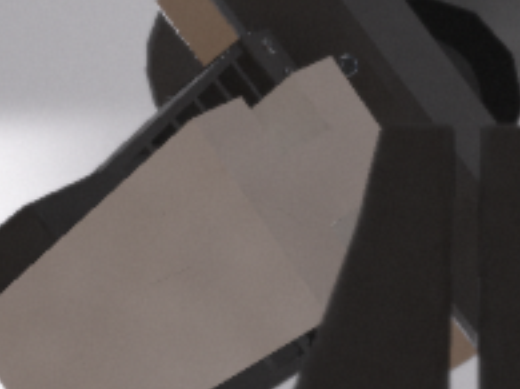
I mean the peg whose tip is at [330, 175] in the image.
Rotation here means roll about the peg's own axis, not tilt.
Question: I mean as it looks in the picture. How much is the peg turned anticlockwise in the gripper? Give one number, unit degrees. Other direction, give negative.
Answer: -4

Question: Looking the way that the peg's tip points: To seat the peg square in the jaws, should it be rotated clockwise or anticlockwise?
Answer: clockwise

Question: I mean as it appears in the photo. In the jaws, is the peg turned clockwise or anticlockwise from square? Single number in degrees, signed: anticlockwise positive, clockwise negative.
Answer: -4
